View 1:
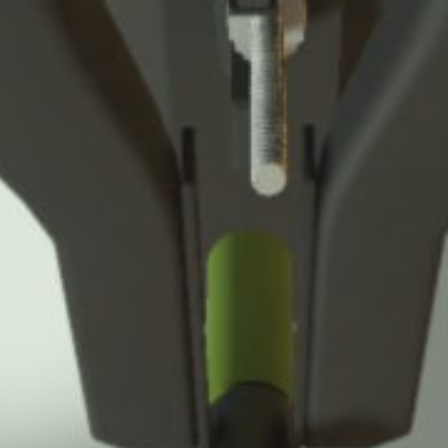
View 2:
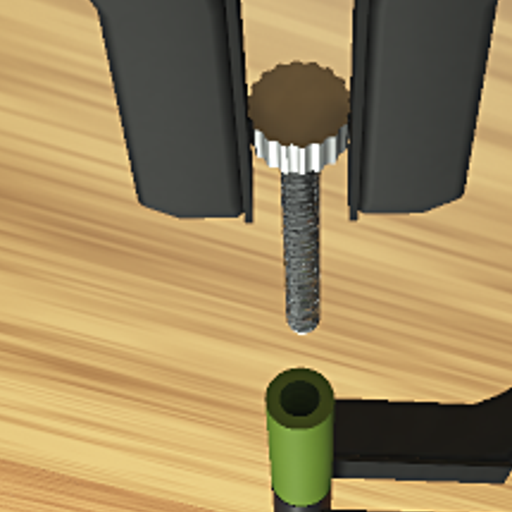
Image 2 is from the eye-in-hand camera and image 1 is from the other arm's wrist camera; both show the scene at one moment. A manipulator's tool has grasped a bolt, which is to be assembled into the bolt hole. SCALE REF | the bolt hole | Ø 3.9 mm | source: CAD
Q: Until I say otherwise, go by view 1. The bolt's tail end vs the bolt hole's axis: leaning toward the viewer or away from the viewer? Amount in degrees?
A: 0°
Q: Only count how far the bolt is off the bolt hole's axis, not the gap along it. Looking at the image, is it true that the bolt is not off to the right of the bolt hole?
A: No
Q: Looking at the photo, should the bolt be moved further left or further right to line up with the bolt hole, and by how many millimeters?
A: Further left, 1.7 mm
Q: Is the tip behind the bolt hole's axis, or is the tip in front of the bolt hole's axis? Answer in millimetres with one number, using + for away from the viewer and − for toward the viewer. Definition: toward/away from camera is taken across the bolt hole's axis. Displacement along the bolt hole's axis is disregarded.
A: -0.4
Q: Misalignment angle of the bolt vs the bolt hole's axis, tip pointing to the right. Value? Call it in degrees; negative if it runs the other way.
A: 0
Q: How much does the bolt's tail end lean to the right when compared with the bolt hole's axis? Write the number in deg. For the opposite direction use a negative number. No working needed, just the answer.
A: 0
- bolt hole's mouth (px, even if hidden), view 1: (249, 267)
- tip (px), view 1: (269, 179)
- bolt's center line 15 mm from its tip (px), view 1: (267, 70)
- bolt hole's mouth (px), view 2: (299, 398)
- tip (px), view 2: (303, 319)
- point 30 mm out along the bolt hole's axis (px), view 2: (294, 174)
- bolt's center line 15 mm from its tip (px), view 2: (300, 201)
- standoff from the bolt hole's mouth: 10.1 mm
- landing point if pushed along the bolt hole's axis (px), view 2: (304, 382)
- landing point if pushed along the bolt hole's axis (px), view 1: (270, 261)
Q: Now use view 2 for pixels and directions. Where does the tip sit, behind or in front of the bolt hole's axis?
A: behind
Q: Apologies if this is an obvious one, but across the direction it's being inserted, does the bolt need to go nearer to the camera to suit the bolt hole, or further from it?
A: nearer
